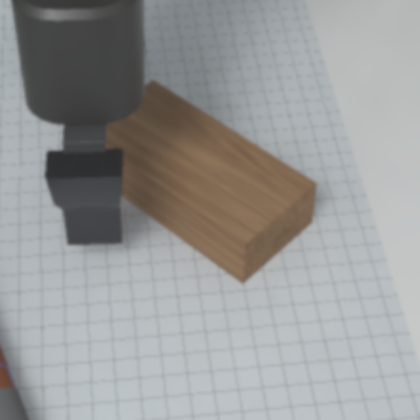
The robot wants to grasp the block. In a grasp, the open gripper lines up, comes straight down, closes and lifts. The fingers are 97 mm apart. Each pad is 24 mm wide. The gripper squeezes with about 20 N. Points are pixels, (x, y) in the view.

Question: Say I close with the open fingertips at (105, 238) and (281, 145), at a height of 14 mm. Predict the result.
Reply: It's held firmly, and lifts cleanly.
